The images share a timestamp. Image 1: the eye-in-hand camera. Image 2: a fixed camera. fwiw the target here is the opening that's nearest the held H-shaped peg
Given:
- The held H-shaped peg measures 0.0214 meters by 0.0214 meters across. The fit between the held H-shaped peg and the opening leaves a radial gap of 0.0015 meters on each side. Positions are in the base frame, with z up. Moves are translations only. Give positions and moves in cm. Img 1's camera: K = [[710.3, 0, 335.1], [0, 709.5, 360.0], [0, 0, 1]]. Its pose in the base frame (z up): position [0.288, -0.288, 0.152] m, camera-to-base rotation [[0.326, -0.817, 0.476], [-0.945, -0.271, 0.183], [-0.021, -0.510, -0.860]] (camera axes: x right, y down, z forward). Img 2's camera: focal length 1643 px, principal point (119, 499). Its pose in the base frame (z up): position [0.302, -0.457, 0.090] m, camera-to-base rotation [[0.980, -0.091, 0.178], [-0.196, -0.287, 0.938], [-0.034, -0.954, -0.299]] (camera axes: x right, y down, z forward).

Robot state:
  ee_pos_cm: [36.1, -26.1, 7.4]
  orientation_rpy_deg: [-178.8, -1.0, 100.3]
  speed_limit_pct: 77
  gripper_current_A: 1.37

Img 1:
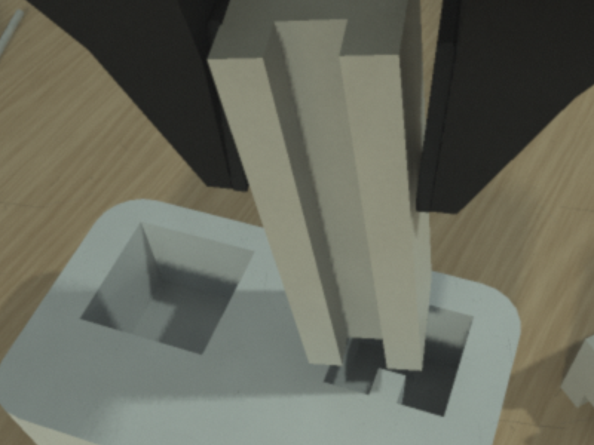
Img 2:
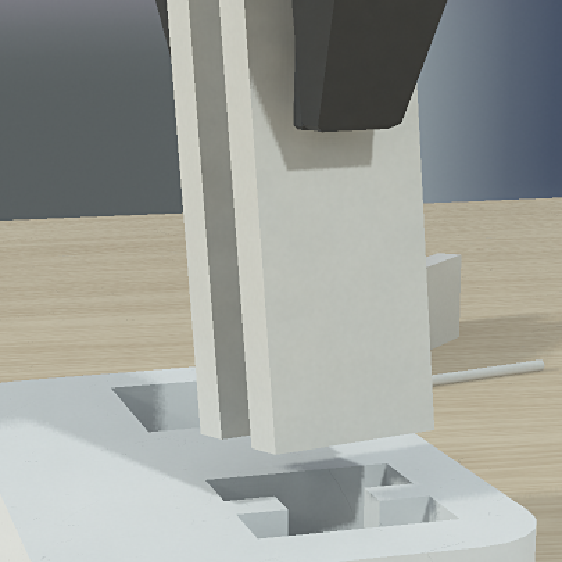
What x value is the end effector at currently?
36.1

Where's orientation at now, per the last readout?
[-178.8, -1.0, 100.3]
